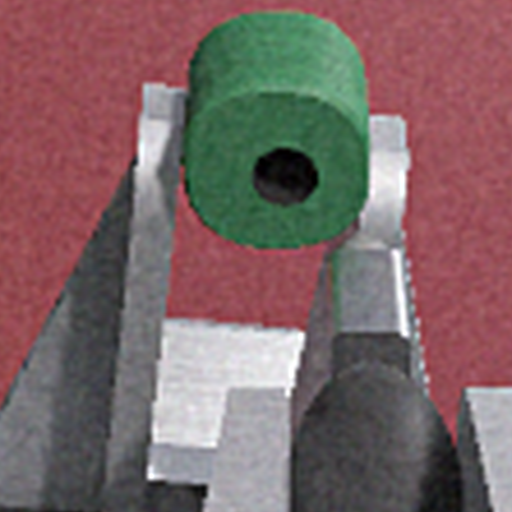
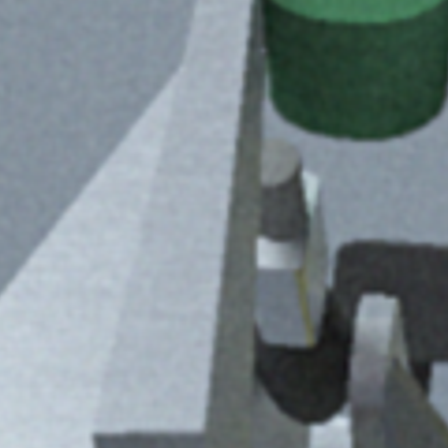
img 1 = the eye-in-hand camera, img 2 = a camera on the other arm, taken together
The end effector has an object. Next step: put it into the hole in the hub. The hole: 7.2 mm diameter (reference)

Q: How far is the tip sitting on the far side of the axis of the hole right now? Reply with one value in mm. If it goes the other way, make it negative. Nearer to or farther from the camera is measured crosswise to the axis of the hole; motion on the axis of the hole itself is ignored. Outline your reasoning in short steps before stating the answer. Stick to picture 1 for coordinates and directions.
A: Picture 1: tip at (362, 264), hole at (285, 177)
Picture 2: tip at (270, 160), hole at (351, 87)
Let g be the gap along the axis, d the offset away from picture 1's camera, and s the offset to the right in picture 1
s ≈ 7.9 mm
In picture 1 it looks 9.0 mm out along the axis: 0.54 g + 0.84 d - 0.04 s = 9.0
In picture 2 it looks 8.0 mm out along the axis: 0.78 g + 0.62 d - 0.11 s = 8.0
Solving: g = 5.2 mm, d = 7.7 mm
Answer: +7.7
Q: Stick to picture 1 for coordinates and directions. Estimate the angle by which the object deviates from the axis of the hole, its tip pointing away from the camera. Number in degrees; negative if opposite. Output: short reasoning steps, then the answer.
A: If it were straight, the object would be seen about 36° from end-on
It's seen about 24° from end-on
Its rear end leans 36 - 24 = 12° toward the camera, so its tip points away from the camera
Answer: +12
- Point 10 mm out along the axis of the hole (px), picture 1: (285, 232)
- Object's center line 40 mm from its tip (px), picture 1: (372, 456)
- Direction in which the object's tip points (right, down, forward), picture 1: [-0.02, -0.57, 0.82]
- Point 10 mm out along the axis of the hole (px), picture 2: (352, 153)
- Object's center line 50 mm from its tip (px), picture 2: (309, 368)
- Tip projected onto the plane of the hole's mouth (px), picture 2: (267, 123)
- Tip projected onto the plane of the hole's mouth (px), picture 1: (360, 234)
